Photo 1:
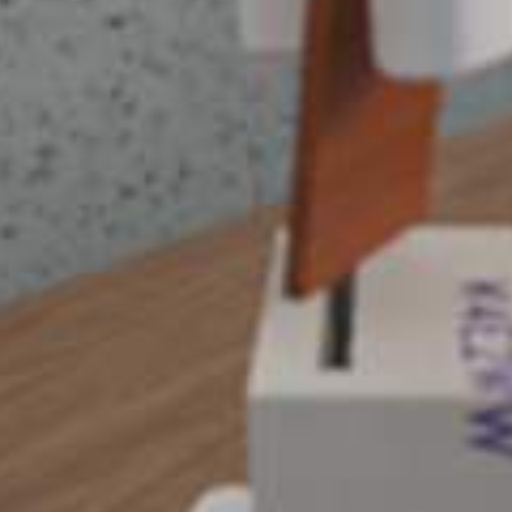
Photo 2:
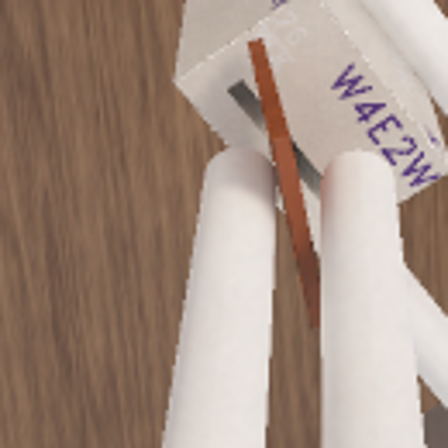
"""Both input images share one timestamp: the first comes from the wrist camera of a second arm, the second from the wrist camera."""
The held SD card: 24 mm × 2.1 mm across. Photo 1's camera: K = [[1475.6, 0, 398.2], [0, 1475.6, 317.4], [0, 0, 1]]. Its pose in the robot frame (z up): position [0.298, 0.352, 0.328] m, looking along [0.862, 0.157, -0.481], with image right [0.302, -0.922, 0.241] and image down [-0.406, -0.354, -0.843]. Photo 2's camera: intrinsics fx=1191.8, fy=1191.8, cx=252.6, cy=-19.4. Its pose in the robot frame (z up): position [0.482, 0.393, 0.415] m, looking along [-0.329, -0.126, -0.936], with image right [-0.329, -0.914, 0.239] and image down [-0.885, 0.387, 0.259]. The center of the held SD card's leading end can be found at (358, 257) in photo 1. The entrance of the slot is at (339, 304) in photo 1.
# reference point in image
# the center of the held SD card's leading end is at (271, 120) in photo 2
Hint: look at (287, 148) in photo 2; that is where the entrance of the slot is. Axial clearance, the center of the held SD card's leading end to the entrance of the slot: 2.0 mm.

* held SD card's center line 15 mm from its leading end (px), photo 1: (375, 93)
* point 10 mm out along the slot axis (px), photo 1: (337, 194)
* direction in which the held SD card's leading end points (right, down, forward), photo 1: [-0.11, 0.90, 0.42]
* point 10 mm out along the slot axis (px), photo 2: (289, 185)
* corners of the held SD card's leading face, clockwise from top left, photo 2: (246, 40), (262, 37), (295, 196), (281, 200)
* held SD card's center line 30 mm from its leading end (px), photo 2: (299, 226)
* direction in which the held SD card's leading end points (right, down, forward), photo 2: [-0.09, -0.28, 0.95]
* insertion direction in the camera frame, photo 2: [0.00, -0.35, 0.94]
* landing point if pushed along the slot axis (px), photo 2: (271, 114)
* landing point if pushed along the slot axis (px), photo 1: (358, 277)
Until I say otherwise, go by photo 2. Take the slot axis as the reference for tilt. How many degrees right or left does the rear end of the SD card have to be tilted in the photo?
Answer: 5.2° left.
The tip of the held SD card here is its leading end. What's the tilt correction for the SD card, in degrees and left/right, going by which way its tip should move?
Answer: 5.2° right
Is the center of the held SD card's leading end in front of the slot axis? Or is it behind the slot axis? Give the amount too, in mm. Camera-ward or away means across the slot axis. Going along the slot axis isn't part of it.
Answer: in front, 5.5 mm
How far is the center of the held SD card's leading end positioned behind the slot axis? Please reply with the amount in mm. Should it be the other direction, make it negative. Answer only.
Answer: -5.5
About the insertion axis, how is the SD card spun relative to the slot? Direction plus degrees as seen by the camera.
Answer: CW 25.6°
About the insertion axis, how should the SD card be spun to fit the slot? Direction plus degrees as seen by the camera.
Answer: CCW 25.6°
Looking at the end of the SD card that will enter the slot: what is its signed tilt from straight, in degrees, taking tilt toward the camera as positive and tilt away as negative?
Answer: -3.6°
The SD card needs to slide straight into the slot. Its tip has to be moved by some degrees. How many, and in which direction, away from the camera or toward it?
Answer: 3.6 degrees, toward the camera.
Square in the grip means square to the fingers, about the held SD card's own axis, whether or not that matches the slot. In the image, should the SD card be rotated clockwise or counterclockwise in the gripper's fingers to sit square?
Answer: clockwise
